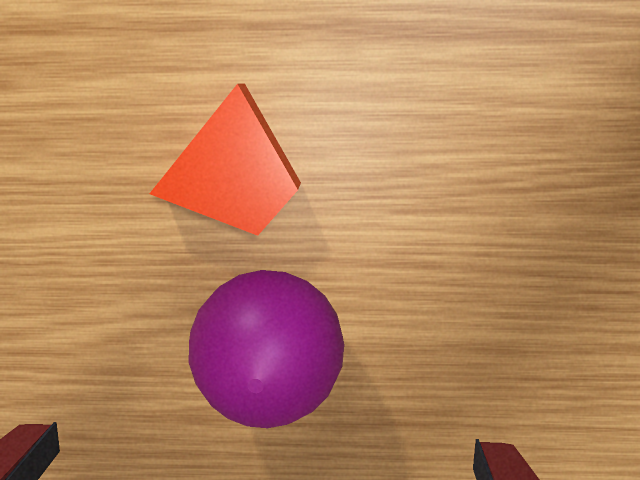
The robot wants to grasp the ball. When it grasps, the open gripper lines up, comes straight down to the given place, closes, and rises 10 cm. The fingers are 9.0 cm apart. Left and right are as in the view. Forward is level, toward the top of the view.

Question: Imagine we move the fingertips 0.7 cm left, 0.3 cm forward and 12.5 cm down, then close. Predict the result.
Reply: The fingers miss it, and close on air.

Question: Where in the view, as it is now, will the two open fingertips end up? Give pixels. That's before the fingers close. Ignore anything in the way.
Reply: (180, 256) and (395, 262)

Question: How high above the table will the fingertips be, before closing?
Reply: 3.2 cm

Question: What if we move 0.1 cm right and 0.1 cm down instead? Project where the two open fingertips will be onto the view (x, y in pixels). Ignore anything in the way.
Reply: (65, 435) and (479, 452)
